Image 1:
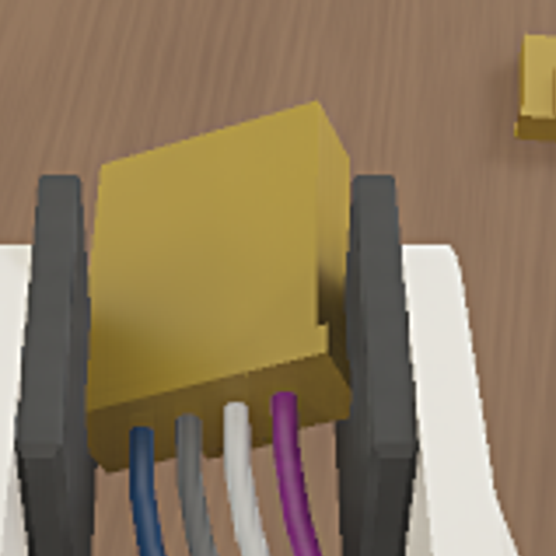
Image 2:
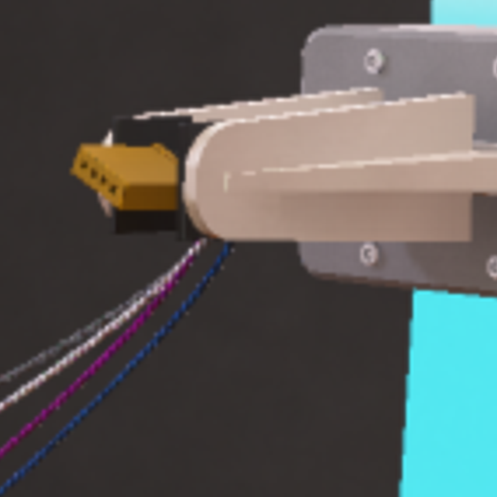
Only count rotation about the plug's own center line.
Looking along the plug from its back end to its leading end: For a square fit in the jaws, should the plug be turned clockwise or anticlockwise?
Clockwise
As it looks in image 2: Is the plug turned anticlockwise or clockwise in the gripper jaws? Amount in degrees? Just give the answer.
Clockwise, 24°
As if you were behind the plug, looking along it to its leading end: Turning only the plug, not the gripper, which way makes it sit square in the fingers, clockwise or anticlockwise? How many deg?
Clockwise, 24°
